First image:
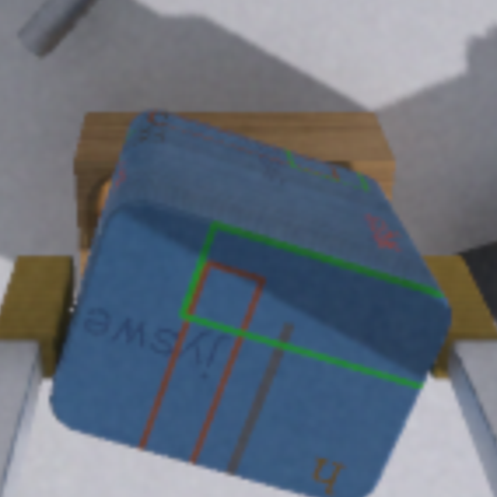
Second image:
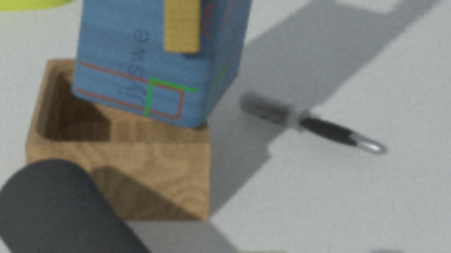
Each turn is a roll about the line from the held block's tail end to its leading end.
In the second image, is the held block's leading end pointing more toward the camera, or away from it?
Away

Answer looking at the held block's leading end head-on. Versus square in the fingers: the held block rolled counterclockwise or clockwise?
Counterclockwise
